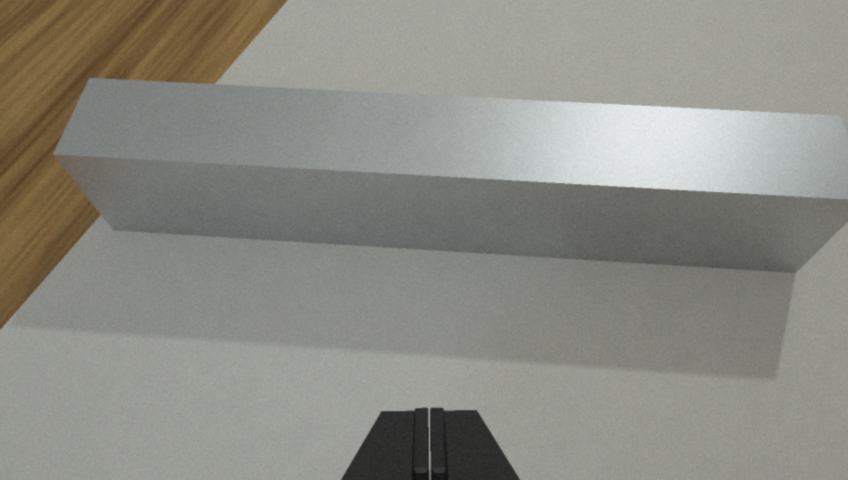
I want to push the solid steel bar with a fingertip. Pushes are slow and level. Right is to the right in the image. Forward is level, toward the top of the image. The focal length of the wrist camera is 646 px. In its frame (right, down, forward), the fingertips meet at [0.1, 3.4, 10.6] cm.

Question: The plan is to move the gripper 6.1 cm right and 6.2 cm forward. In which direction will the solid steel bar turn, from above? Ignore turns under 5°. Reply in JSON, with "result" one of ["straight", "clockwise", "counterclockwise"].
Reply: {"result": "counterclockwise"}
